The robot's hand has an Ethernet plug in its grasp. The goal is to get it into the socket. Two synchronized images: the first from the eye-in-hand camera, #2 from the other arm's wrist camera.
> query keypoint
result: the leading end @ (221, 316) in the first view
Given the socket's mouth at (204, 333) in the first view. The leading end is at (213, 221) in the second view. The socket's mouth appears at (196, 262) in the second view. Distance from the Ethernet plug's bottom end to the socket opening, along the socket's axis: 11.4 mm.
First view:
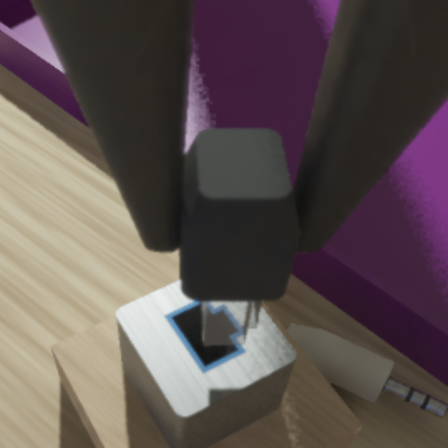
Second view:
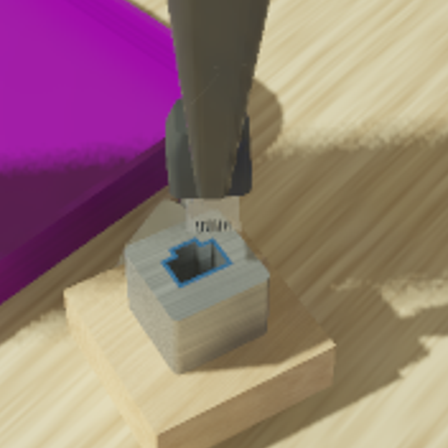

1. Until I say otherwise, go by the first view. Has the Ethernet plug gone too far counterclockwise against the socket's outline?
No

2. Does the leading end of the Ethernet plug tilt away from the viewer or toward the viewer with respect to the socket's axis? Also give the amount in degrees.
2.7° toward

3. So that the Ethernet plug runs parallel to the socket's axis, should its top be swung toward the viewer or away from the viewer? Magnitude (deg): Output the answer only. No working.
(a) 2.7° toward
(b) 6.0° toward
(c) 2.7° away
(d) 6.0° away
a
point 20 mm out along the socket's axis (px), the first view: (210, 265)
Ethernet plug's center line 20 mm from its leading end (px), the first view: (232, 232)
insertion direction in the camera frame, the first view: [0.02, 0.58, 0.82]
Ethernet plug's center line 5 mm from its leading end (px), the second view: (212, 206)
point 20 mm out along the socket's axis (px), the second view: (196, 202)
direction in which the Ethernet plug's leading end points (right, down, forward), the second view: [0.04, 0.75, 0.66]
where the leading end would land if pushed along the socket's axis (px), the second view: (213, 255)
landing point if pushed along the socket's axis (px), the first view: (216, 351)

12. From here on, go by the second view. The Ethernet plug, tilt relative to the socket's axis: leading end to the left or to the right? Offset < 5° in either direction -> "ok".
ok
